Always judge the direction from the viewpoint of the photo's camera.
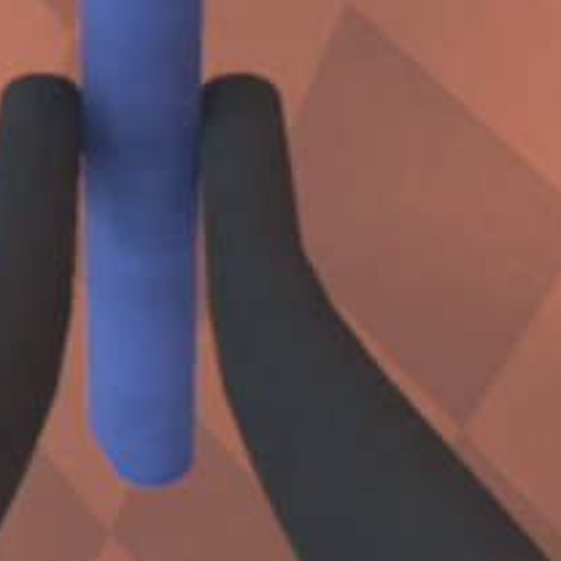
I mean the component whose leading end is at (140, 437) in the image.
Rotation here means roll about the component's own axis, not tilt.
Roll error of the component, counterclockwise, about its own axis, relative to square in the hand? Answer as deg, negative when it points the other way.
23.6
